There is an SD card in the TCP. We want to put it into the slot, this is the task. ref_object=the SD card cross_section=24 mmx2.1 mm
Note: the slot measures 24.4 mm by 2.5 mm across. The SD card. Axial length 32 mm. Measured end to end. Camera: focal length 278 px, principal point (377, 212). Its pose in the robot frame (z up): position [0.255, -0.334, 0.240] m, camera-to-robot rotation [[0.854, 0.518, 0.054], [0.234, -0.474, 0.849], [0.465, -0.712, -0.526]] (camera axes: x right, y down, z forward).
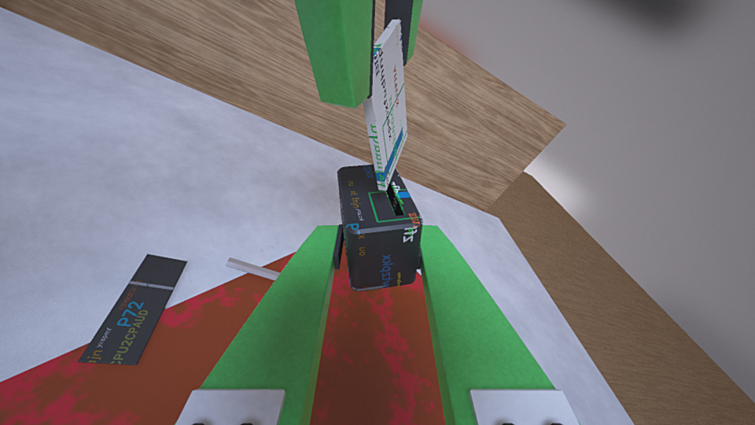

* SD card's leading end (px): (394, 161)
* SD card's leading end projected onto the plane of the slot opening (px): (393, 188)
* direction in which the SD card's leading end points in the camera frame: [0.13, 0.63, 0.77]
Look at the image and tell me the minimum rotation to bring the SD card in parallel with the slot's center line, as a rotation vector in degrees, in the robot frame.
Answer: [-14, 4, -7]
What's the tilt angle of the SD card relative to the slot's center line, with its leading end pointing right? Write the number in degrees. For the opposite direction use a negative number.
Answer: 7
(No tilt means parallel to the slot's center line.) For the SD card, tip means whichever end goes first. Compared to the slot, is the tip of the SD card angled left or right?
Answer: Right.
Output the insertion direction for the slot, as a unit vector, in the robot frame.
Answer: [0.45, 0.12, -0.89]
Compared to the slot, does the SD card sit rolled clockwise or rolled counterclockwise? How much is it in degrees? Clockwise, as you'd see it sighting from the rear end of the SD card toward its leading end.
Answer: clockwise, 29°
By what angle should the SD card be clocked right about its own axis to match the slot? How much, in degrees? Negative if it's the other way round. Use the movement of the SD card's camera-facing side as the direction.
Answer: 29
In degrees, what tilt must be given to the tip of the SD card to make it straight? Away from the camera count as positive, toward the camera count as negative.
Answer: -15°
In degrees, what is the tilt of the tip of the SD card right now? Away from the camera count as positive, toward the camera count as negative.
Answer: +15°
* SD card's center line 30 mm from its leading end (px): (381, 51)
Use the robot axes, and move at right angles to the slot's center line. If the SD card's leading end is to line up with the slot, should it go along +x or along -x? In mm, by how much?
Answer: 0 mm
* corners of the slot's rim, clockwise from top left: (378, 173), (386, 172), (404, 214), (395, 215)
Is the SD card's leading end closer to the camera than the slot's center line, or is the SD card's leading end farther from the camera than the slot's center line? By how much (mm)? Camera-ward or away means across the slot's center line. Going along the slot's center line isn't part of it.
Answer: farther, 2 mm
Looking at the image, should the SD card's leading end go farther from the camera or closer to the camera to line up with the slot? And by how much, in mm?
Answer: closer, 2 mm
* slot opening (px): (390, 191)
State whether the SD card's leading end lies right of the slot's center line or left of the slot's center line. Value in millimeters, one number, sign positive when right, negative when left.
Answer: 1
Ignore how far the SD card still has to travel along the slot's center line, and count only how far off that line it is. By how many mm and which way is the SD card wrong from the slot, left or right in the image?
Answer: 1 mm right
